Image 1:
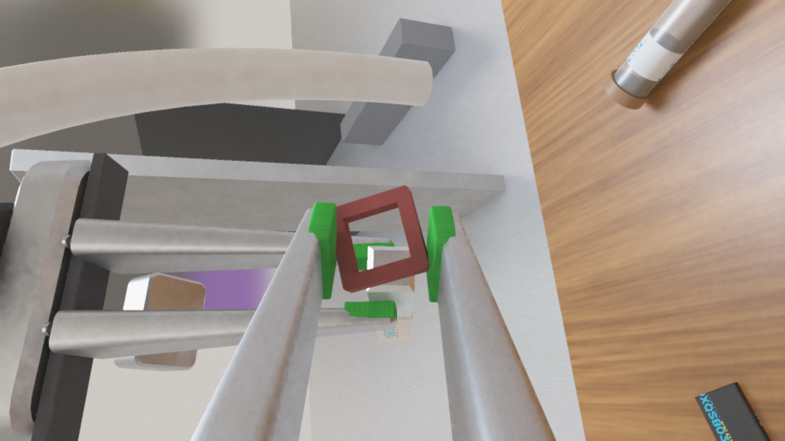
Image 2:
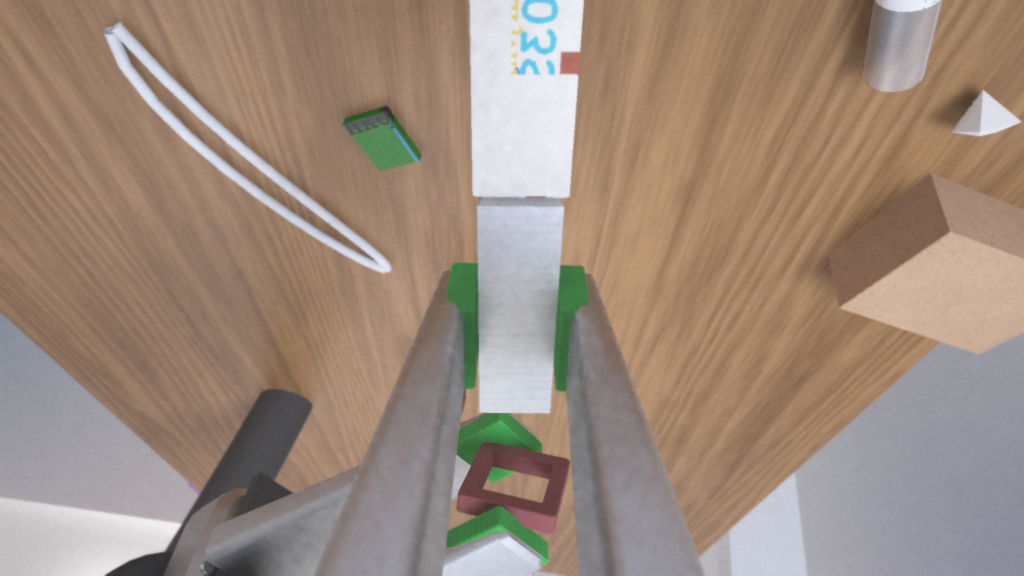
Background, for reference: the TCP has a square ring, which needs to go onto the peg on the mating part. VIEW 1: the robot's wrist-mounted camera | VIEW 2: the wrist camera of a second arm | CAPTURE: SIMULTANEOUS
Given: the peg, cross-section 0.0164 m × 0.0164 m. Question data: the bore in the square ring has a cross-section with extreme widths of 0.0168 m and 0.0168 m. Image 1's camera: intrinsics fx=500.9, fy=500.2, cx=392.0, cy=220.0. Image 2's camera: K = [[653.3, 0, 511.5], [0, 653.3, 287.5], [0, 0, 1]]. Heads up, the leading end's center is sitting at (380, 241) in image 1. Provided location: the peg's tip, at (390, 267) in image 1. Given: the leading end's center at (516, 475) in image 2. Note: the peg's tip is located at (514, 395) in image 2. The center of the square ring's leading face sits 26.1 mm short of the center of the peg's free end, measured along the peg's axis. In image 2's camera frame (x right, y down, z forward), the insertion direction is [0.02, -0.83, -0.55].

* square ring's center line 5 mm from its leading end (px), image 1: (376, 237)
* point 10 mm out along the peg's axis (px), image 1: (390, 259)
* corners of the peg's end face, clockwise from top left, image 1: (373, 250), (409, 250), (408, 285), (372, 284)
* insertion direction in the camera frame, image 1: [0.01, 0.34, 0.94]
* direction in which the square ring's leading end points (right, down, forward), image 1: [0.23, 0.26, 0.94]
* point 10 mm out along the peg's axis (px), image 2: (513, 424)
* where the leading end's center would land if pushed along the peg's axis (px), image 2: (519, 402)
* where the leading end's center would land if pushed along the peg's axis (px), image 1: (383, 264)
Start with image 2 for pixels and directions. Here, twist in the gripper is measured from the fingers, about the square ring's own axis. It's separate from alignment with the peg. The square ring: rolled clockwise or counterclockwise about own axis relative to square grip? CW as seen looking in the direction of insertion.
counterclockwise
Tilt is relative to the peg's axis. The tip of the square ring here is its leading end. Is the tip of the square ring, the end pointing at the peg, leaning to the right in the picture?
Yes
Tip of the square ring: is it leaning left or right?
Right.
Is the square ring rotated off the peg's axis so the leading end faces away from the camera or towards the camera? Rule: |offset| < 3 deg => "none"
away
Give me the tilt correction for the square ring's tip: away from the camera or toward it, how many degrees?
Toward the camera, 13°
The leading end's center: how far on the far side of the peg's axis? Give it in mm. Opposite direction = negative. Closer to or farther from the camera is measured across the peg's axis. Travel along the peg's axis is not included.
-3
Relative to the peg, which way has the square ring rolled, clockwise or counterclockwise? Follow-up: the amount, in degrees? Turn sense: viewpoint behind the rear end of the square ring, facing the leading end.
counterclockwise, 14 deg
